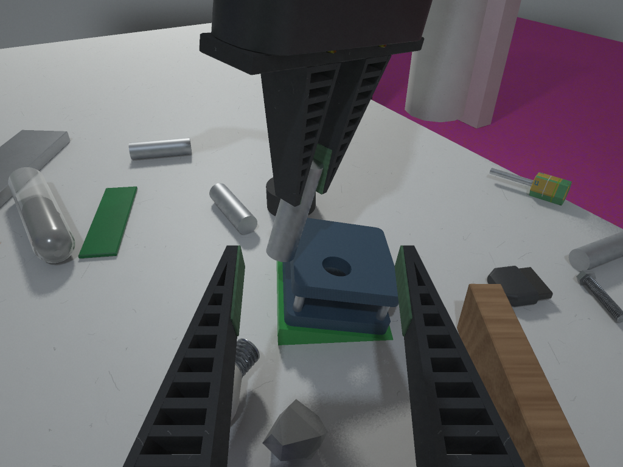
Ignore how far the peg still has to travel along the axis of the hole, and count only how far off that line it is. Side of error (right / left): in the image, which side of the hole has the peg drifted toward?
Left

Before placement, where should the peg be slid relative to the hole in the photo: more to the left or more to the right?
It should be slid more to the right.

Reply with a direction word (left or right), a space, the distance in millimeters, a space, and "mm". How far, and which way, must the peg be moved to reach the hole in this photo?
right 29.7 mm

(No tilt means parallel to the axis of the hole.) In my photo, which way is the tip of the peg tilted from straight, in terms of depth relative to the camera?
Toward the camera

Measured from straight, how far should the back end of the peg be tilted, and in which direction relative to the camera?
5°, toward the camera

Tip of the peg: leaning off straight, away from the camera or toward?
Toward

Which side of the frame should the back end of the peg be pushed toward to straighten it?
Left

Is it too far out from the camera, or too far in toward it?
Too far in toward the camera, 8.4 mm.

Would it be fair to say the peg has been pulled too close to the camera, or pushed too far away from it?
pulled

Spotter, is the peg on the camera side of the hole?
Yes
